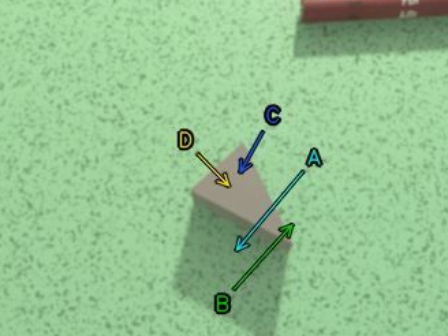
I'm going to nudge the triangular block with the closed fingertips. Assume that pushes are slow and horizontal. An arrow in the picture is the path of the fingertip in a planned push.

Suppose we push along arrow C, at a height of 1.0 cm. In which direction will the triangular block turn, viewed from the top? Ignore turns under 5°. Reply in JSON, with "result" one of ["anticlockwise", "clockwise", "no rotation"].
{"result": "anticlockwise"}
